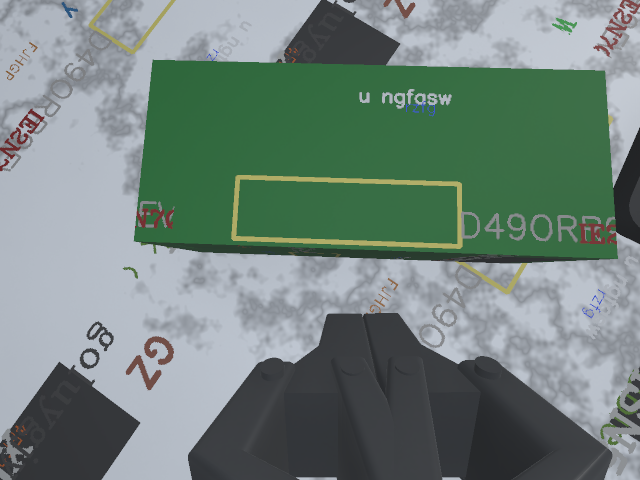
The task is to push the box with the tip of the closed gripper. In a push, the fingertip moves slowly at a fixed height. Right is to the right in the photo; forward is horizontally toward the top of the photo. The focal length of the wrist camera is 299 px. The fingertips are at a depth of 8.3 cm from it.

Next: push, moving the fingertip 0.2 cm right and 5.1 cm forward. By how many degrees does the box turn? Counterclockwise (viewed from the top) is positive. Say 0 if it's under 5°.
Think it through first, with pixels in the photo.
The push goes from (361, 347) to (366, 168).
In the photo, it goes mostly up.
The center of mass is at (363, 179). Projected to the push's height, it's at (370, 163).
The push's line passes through the center of mass.
Pushing up, through the center of mass, slides it with almost no turn.
Answer: 0
